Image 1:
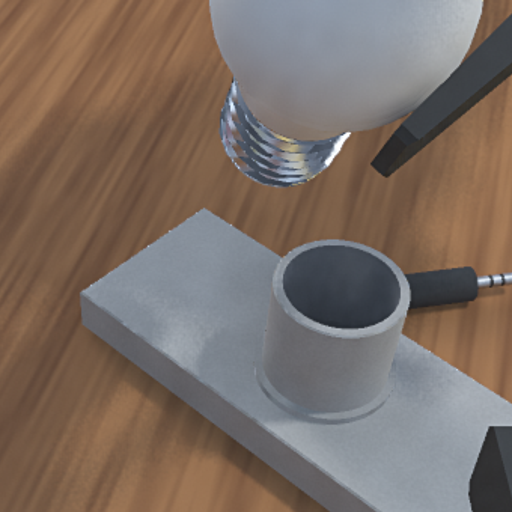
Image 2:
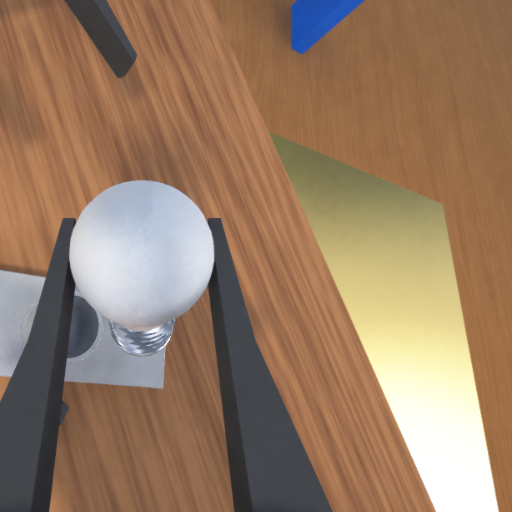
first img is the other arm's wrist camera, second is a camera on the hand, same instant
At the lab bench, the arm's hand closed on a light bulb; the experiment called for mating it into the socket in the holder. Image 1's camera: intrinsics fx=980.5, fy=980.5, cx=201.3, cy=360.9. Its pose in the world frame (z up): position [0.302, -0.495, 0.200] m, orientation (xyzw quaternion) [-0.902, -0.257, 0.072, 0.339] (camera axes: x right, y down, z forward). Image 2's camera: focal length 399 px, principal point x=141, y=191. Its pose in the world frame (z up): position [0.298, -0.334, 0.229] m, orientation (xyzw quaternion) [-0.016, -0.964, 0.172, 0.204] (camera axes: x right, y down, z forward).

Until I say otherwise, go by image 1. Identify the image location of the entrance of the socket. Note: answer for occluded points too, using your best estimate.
x=341, y=285
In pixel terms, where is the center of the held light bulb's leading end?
x=278, y=133
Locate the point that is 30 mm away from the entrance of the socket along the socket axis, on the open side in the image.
x=363, y=181
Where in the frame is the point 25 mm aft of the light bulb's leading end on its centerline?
x=304, y=78
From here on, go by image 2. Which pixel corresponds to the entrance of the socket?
x=69, y=325
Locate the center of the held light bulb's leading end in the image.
x=141, y=325
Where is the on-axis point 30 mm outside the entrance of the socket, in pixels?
x=87, y=321
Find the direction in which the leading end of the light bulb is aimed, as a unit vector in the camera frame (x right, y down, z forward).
[0.00, 0.66, 0.75]
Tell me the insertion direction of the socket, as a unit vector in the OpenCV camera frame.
[-0.39, 0.34, 0.86]
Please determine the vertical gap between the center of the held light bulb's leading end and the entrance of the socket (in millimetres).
31
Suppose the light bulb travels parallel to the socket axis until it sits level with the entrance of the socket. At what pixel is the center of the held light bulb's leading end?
x=116, y=328
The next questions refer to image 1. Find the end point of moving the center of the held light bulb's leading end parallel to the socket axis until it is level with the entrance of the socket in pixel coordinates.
x=264, y=241
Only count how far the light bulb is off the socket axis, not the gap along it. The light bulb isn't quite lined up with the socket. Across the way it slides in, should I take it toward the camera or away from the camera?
toward
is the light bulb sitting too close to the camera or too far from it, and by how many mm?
too far from the camera, 11 mm
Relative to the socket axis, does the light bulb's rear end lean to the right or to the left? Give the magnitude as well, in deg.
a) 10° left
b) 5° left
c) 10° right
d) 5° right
c
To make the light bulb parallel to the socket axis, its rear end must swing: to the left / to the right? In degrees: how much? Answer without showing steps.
10° left
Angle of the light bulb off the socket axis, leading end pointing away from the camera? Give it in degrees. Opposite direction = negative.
29
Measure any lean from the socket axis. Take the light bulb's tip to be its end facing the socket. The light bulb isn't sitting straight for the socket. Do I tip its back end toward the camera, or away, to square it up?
Away
